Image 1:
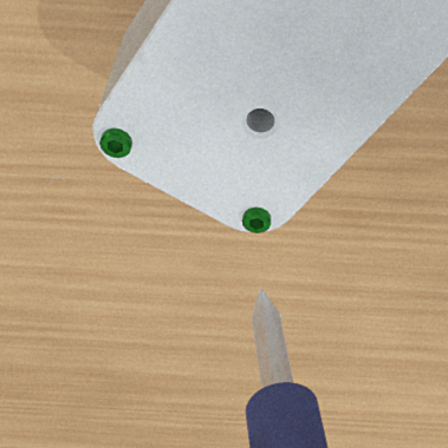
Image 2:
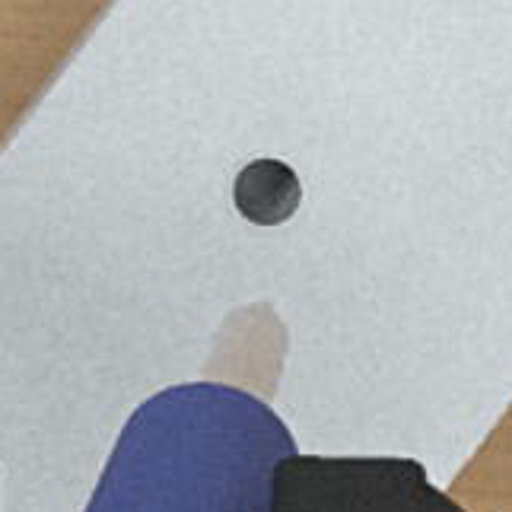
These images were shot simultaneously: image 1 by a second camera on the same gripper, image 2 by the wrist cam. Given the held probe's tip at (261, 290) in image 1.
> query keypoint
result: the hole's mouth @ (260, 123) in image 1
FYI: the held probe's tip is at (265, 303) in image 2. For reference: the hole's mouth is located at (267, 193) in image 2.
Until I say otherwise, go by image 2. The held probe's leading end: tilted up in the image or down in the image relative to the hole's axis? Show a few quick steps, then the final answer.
Leading end at (265, 303)
20 mm back along its center line: (216, 446)
If it were straight, that would be at (287, 389)
The difference has a component of 59.4 px down in the image
At about 21.22 px/mm, that's 59.4 / 21.22 = 2.8 mm
Its rear end leans asin(2.8 / 20) = 8° that way, so its leading end points up in the image
Answer: up
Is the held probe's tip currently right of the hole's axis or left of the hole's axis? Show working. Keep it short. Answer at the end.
Leading end at (265, 303), hole at (267, 193)
Gap along the axis ≈ 41.1 mm
Pushed straight in, it lands at (236, 194)
Its miss has a component of 31.5 px left
Scale that way ≈ 13.47 px/mm
Offset = 31.5 / 13.47 = 2.3 mm
Answer: left
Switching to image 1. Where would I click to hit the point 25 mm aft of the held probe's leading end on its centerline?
(284, 420)
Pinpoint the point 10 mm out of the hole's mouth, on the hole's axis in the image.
(257, 157)
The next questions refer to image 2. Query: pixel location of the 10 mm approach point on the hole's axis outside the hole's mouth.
(275, 214)
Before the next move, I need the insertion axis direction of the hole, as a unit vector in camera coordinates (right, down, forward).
[0.03, -0.06, 1.00]
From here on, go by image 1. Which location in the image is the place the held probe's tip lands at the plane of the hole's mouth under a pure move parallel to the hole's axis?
(273, 122)
